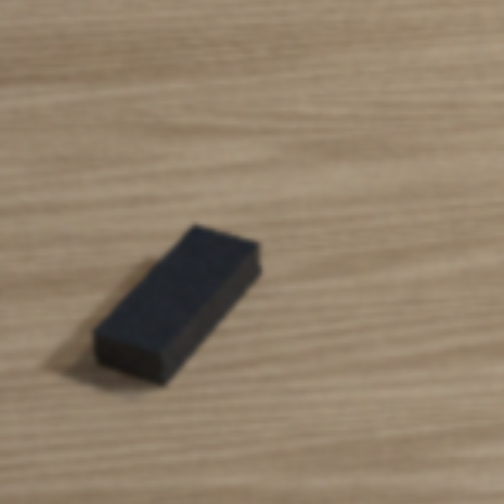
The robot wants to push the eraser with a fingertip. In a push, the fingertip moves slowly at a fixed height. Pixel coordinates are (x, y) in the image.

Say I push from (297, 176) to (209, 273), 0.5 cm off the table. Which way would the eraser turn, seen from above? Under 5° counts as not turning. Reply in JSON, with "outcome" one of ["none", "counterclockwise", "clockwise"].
{"outcome": "none"}
